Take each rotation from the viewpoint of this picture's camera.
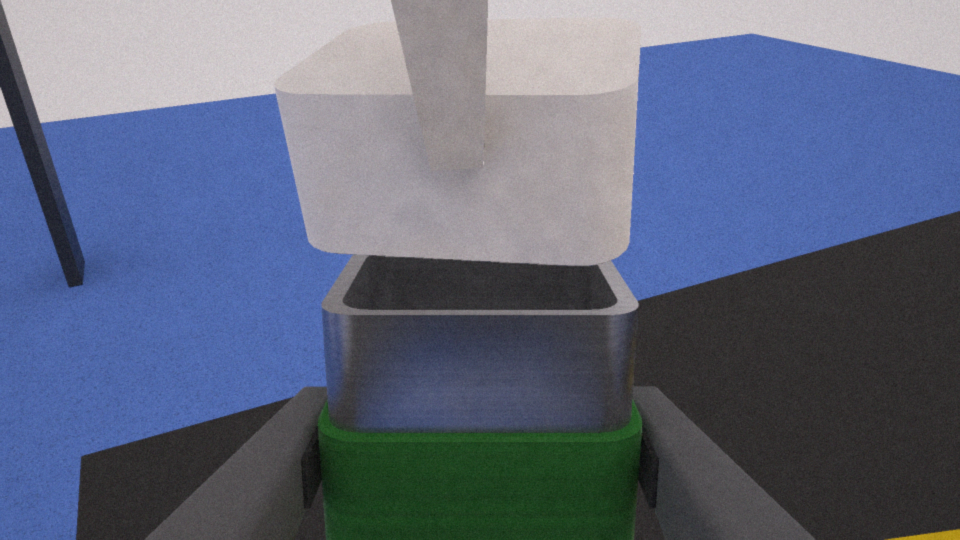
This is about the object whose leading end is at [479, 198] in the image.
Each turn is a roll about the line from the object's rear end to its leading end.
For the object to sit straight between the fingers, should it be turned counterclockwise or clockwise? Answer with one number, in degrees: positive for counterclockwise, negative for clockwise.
12.2
